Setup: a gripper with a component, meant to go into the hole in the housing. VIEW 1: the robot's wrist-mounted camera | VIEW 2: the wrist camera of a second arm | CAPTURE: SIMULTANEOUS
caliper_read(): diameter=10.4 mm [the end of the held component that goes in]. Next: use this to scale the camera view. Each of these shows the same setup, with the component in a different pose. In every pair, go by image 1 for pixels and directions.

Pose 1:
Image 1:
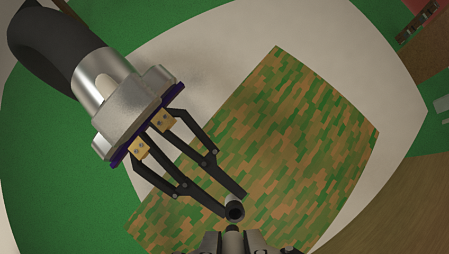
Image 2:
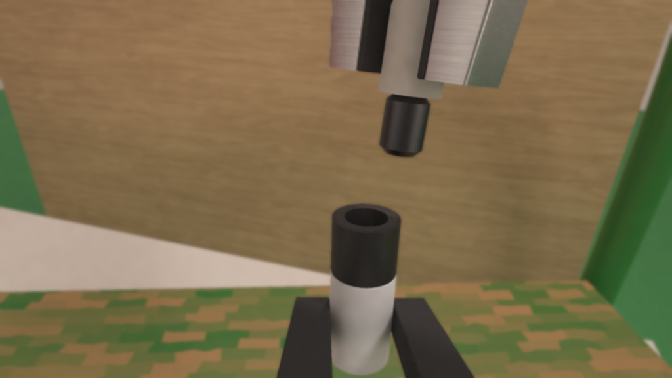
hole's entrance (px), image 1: (235, 213)
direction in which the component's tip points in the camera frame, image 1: [0.02, 0.04, 1.00]

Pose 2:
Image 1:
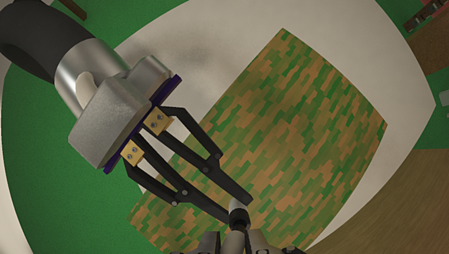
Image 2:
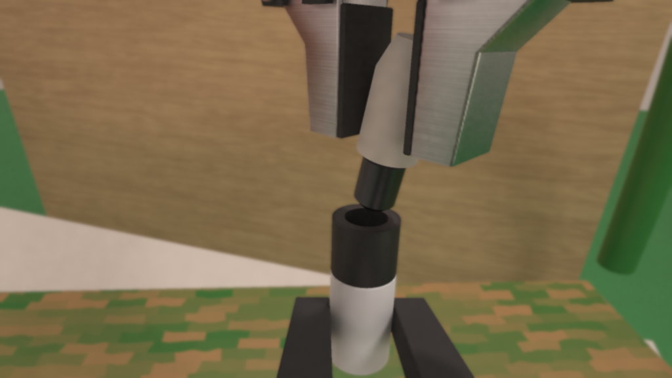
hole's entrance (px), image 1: (240, 224)
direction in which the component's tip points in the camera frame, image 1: [0.24, 0.02, 0.97]
